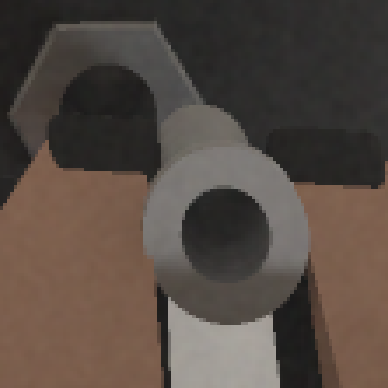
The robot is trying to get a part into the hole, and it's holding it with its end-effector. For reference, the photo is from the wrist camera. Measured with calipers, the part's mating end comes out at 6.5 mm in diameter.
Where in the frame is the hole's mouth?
(108, 114)
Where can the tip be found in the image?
(201, 155)
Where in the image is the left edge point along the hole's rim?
(59, 114)
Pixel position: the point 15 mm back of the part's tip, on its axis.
(217, 207)
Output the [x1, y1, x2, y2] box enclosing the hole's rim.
[59, 64, 156, 165]
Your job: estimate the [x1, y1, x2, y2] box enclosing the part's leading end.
[153, 104, 249, 206]
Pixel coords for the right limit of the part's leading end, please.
(249, 155)
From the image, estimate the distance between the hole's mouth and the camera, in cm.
11.1 cm
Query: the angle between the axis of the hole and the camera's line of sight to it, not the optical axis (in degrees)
13.8°
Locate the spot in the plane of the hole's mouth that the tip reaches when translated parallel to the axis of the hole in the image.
(191, 127)
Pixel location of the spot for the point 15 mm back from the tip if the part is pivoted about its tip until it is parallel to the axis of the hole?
(227, 229)
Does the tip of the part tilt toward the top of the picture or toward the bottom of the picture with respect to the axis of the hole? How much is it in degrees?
Down, 4.5°
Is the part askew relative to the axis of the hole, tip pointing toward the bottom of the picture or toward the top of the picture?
Down
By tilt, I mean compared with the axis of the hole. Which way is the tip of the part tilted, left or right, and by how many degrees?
Right, 2.0 degrees
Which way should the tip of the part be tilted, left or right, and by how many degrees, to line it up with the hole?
Left, 2.0 degrees
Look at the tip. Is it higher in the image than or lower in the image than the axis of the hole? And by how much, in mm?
Lower, 0.9 mm
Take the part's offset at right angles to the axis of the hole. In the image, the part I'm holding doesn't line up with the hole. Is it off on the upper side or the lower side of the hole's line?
lower
